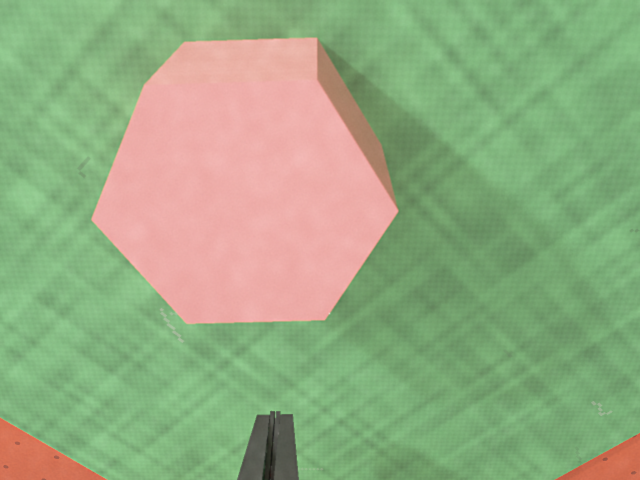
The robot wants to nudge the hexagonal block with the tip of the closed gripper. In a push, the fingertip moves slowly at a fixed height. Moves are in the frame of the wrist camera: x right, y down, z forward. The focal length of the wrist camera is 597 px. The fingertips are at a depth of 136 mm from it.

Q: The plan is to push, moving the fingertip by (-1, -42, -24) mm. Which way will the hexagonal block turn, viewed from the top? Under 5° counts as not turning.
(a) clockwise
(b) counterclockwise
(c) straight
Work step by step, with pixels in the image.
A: The push goes from (276, 432) to (261, 252).
In the image, it goes mostly up.
The center of mass is at (253, 177). Projected to the push's height, it's at (252, 181).
The push's line passes through the center of mass.
Pushing up, through the center of mass, slides it with almost no turn.
Answer: c

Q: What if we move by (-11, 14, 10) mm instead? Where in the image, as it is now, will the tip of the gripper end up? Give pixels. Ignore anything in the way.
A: (234, 475)
